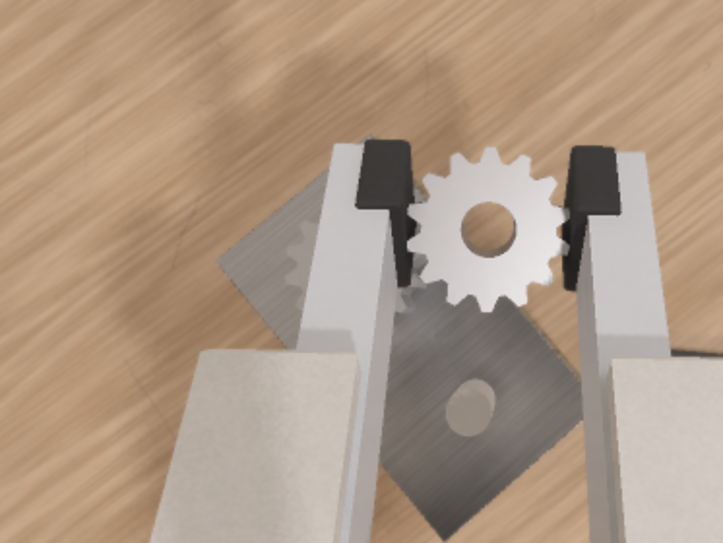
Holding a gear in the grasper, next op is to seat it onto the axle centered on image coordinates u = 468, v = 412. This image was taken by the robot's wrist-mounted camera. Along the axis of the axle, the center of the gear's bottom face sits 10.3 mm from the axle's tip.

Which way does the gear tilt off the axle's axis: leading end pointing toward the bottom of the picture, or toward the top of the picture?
up
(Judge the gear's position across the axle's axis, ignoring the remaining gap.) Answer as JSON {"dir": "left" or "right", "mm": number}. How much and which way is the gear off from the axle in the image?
{"dir": "right", "mm": 4.1}
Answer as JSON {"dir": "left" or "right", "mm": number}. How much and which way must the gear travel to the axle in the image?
{"dir": "left", "mm": 4.1}
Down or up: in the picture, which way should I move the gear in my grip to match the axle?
down
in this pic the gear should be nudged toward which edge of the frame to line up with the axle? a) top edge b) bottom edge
b
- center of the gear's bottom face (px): (488, 224)
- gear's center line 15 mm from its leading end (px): (488, 229)
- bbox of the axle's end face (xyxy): [445, 389, 491, 436]
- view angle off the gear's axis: 3°
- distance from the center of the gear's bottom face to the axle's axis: 35.7 mm
